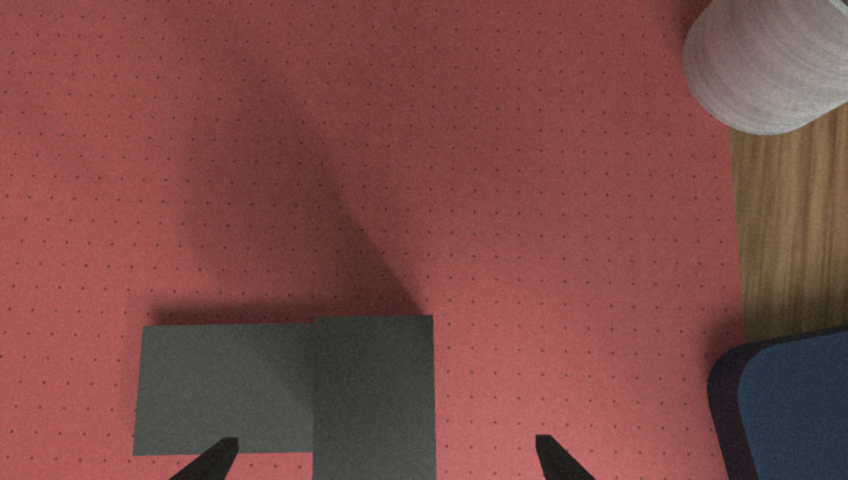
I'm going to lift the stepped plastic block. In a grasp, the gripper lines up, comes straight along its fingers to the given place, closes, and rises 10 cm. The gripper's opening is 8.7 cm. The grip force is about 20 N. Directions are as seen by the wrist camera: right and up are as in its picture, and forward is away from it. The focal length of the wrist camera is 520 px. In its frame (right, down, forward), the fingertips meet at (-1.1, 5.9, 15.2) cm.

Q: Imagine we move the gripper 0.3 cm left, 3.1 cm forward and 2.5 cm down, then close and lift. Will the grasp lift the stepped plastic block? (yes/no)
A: no

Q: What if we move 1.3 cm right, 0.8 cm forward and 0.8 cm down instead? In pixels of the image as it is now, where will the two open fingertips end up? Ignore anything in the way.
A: (290, 459) and (572, 456)

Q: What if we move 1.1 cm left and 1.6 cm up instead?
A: (199, 390) and (496, 387)

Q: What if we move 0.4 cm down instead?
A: (238, 456) and (535, 453)
